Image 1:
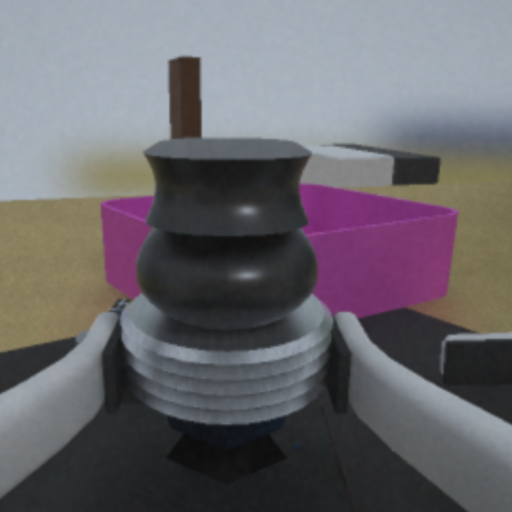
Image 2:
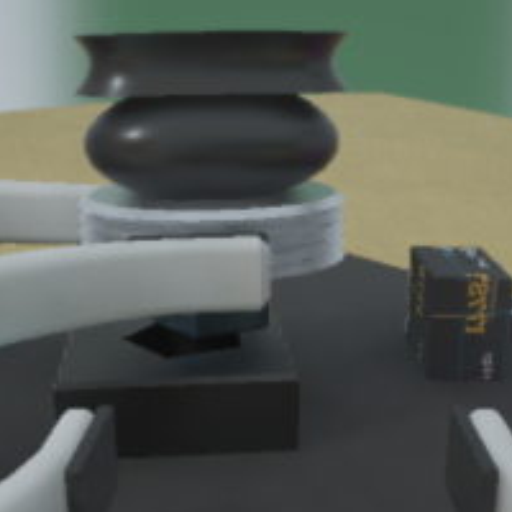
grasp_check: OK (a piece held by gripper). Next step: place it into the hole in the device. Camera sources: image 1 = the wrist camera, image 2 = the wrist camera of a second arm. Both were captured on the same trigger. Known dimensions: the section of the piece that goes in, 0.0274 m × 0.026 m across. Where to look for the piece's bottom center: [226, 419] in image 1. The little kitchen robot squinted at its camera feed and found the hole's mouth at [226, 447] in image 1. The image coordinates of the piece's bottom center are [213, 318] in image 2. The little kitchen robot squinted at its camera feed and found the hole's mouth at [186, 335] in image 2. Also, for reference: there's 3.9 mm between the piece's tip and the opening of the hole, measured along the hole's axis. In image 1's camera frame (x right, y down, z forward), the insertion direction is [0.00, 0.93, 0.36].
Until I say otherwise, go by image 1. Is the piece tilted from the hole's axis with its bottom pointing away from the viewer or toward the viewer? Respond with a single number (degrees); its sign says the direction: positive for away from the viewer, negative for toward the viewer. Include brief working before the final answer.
If it were straight, the piece would be seen about 60° from end-on
It's seen about 61° from end-on
Its tail end leans 61 - 60 = 1° away from the viewer, so its bottom points toward the viewer
Answer: -1
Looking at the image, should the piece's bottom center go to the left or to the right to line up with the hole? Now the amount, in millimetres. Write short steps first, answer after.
Bottom at [226, 419], hole at [226, 447]
Gap along the axis ≈ 3.9 mm
Pushed straight in, it lands at [226, 433]
Its miss has a component of 0.2 px to the left
Scale that way ≈ 4.15 px/mm
Offset = 0.2 / 4.15 = 0.0 mm
Answer: 0.0 mm
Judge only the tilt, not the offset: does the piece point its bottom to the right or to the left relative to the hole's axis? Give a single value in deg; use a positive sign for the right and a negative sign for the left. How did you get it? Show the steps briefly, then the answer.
Bottom at [226, 419]
50 mm back along its center line: [227, 213]
If it were straight, that would be at [226, 213]
The difference has a component of 0.8 px to the right
At about 4.68 px/mm, that's 0.8 / 4.68 = 0.2 mm
Its tail end leans asin(0.2 / 50) = 0° that way
Answer: 0
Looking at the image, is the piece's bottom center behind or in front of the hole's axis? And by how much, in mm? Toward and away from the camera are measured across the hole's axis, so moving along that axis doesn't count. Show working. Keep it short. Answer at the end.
Image 1: bottom at [226, 419], hole at [226, 447]
Image 2: bottom at [213, 318], hole at [186, 335]
Let g be the gap along the axis, d the offset away from image 1's camera, and s the offset to the right in image 1
s ≈ 0.0 mm
In image 1 it looks 6.6 mm out along the axis: 0.85 g + 0.53 d = 6.6
In image 2 it looks 6.2 mm across the axis (right is positive): 1.0 d + 0.01 s = 6.2
Solving: g = 3.9 mm, d = 6.2 mm
Answer: Behind, 6.2 mm
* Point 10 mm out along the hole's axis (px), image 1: [226, 409]
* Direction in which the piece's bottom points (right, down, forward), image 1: [0.00, 0.93, 0.36]
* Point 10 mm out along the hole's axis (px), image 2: [185, 293]
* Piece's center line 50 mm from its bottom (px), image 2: [211, 95]
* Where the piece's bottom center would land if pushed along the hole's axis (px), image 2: [214, 334]
